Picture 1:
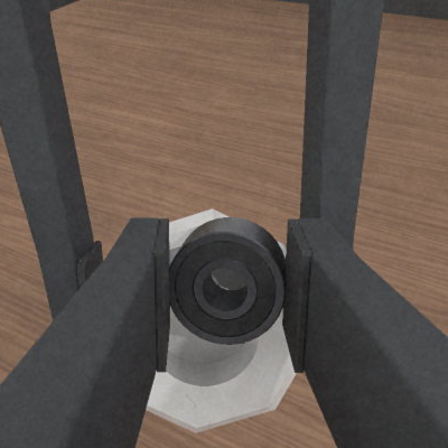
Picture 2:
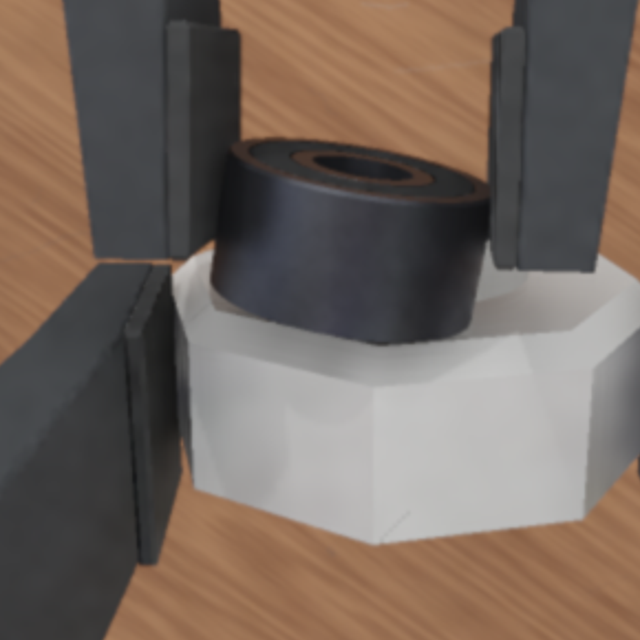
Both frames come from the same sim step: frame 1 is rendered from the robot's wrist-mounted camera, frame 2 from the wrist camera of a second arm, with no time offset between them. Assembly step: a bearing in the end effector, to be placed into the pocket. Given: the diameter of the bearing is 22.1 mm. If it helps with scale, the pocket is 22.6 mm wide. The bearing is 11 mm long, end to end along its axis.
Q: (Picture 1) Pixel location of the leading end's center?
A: (231, 270)

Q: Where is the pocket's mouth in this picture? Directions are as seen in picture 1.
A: (204, 335)

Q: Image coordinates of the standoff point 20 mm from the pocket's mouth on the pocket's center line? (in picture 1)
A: (205, 380)

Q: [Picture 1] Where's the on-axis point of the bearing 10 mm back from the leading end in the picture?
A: (225, 288)

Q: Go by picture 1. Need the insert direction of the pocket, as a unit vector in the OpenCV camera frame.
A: [-0.01, -0.19, 0.98]

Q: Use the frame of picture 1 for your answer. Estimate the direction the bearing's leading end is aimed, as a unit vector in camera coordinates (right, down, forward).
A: [0.15, -0.23, 0.96]

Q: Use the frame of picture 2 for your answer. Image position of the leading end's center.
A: (341, 295)

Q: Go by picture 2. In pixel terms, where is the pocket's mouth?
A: (409, 267)

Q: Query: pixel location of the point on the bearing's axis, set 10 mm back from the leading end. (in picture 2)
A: (360, 179)

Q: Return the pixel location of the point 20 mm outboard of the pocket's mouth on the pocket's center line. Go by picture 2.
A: (413, 56)

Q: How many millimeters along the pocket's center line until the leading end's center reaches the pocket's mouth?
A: 1.9 mm

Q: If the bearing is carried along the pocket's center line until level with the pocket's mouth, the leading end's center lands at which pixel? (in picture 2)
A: (340, 317)

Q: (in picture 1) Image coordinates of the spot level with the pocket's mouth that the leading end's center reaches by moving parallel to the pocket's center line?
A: (230, 267)

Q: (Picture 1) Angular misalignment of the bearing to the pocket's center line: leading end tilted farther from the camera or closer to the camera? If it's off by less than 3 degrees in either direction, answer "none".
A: none

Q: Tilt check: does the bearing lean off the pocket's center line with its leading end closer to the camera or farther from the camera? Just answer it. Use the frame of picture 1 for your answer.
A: closer

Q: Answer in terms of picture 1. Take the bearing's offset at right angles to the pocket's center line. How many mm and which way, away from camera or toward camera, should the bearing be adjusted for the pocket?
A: 14.2 mm away from the camera.

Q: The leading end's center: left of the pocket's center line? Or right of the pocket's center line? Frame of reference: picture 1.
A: right

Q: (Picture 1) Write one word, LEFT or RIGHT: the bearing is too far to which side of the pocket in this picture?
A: RIGHT

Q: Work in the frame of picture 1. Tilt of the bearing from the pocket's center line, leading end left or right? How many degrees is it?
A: right, 9 degrees

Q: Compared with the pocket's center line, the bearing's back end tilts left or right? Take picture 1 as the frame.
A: left

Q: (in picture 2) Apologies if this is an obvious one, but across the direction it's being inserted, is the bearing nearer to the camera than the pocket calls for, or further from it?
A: nearer
